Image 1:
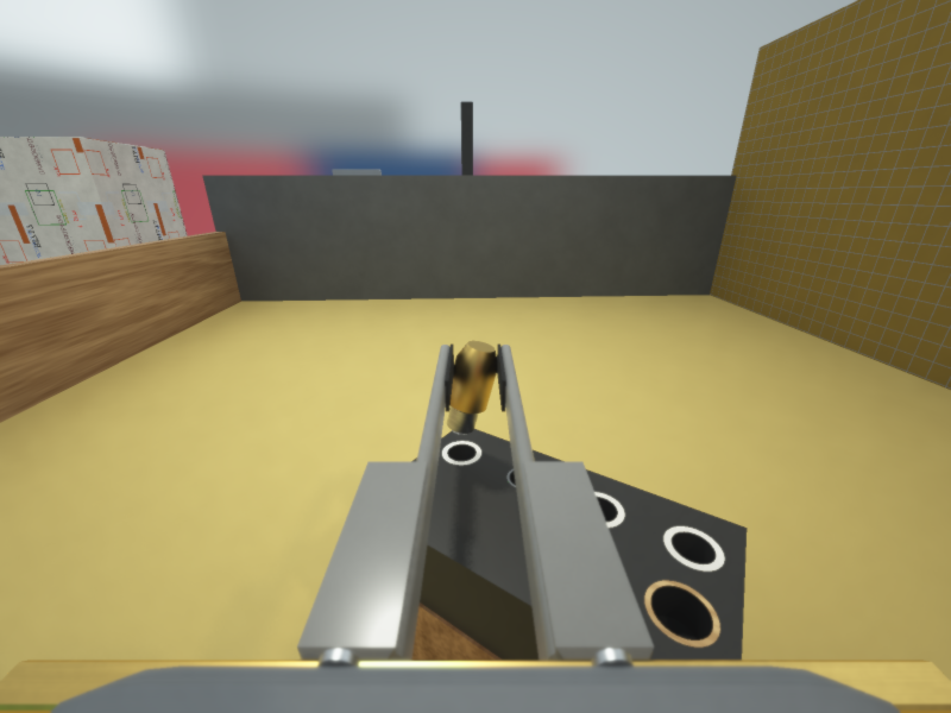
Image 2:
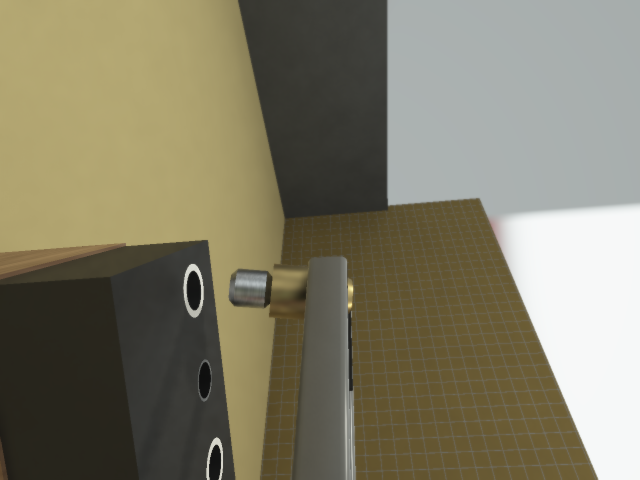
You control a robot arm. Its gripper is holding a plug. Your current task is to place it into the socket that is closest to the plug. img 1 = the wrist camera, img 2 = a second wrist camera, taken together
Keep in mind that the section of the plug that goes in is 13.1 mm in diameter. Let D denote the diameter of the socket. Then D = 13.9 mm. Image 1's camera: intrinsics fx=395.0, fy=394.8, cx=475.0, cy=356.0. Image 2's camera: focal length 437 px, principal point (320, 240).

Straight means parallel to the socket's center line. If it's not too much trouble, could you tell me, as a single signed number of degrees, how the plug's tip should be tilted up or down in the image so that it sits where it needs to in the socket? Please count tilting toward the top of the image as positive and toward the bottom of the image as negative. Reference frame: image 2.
-9°
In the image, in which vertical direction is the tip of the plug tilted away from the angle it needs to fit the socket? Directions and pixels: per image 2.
Up
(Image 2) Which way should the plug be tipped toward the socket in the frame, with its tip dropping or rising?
dropping
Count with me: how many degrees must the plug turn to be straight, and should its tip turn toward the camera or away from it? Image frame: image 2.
11 degrees, away from the camera.
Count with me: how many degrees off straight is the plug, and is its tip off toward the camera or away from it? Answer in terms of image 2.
11 degrees, toward the camera.
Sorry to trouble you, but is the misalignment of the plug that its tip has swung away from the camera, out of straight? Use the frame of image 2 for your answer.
No
